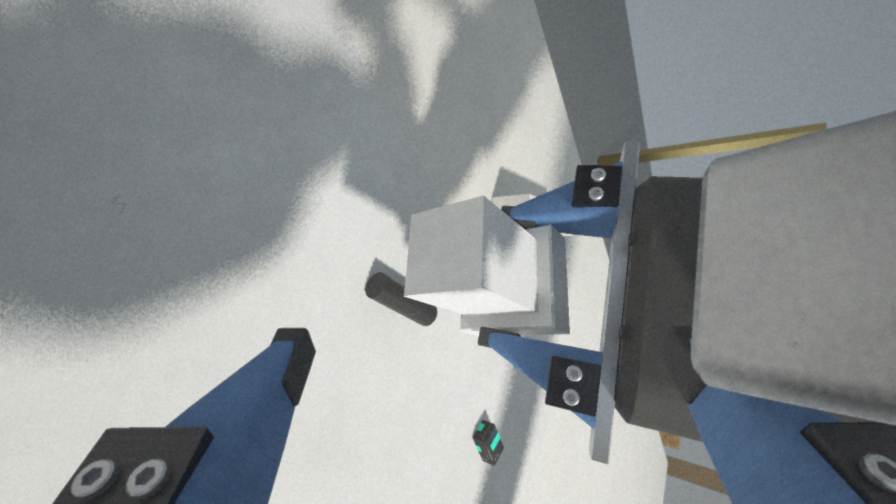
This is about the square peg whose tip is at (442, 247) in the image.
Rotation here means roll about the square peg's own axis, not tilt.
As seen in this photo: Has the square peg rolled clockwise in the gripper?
no
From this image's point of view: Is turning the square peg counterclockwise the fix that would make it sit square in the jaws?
no
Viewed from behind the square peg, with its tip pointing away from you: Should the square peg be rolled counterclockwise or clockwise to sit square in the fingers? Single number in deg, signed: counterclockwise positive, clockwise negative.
10
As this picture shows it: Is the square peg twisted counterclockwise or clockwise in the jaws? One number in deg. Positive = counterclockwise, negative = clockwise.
10
